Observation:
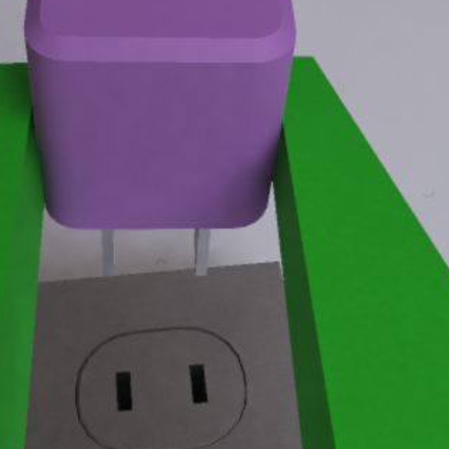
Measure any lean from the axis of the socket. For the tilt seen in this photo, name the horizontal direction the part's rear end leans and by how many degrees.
Right, 2°

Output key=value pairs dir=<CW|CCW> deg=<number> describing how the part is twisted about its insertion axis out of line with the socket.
dir=CW deg=4

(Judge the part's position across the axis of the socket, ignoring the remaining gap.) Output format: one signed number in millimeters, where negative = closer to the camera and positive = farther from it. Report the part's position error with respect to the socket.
-1

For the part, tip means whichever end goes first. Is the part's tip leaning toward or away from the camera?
It's leaning away from the camera.
